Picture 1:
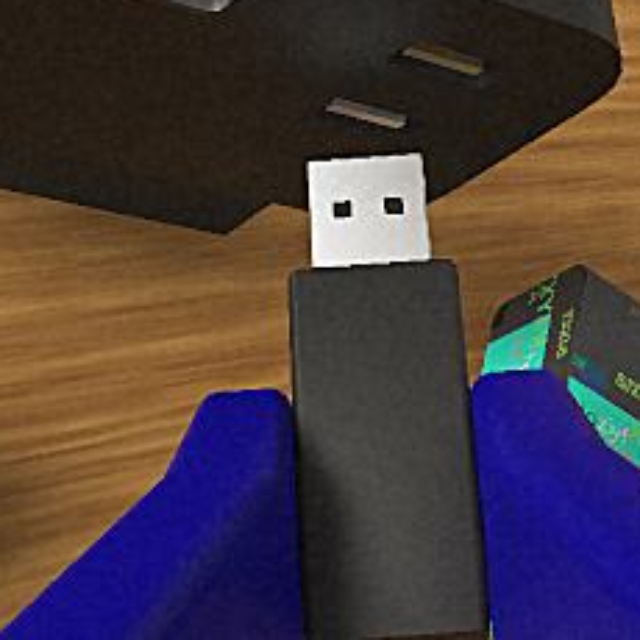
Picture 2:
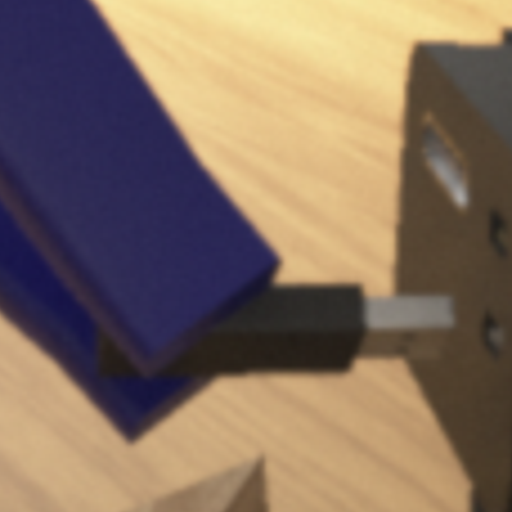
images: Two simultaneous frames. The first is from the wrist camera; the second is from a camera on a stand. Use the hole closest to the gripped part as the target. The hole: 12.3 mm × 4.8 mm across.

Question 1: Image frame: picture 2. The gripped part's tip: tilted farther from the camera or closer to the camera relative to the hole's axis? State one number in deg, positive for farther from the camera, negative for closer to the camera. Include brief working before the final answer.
If it were straight, the gripped part would be seen about 80° from end-on
It's seen about 79° from end-on
Its rear end leans 80 - 79 = 1° closer to the camera, so its tip points farther from the camera
=> 1
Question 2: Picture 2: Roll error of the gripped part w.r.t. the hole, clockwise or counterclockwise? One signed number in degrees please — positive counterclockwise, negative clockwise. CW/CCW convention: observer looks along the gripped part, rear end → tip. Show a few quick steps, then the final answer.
Across its tip, its midline runs from x=444, y=311 to x=447, y=342
Matched to the hole, that would run from x=446, y=310 to x=445, y=343
So it's rolled about 37° counterclockwise
=> 37
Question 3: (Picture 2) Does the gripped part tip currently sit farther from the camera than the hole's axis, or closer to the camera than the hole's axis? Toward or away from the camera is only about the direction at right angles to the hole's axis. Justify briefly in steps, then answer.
Picture 2: tip at x=446, y=327, hole at x=491, y=335
Picture 1: tip at x=365, y=164, hole at x=370, y=119
Let g be the gap along the axis, d the offset away from picture 2's camera, and s the offset downward in picture 2
s ≈ -1.0 mm
In picture 2 it looks 6.1 mm out along the axis: 0.98 g + 0.19 d = 6.1
In picture 1 it looks -0.9 mm across the axis (right is positive): -0.93 d - 0.37 s = -0.9
Solving: g = 6.0 mm, d = 1.4 mm
=> Farther
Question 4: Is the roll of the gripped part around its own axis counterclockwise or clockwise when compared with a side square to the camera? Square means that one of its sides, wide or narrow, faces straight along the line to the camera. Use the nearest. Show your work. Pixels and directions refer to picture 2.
Across its tip, its midline runs from x=444, y=311 to x=447, y=342
Square to the camera, that would run from x=445, y=310 to x=446, y=344
So it's rolled about 21° counterclockwise
=> Counterclockwise
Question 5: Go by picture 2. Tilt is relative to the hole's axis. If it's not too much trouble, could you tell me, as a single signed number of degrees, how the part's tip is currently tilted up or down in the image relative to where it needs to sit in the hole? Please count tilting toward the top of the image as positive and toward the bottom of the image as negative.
+2°
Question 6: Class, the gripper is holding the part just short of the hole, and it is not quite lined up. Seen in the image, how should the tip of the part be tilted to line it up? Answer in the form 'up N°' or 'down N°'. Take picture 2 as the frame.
down 2°
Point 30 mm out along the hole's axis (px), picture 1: x=390, y=397
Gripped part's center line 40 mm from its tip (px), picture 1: x=393, y=571
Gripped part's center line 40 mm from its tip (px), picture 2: x=145, y=332
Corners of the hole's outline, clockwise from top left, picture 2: x=484, y=305, x=501, y=330, x=498, y=365, x=482, y=340
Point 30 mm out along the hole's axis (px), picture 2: x=267, y=331
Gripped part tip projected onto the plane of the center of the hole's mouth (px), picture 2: x=489, y=327
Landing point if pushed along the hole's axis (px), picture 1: x=361, y=114
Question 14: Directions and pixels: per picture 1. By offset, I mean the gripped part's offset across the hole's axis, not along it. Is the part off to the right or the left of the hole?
It's off to the left.
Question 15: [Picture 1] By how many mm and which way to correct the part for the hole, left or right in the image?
1.0 mm right
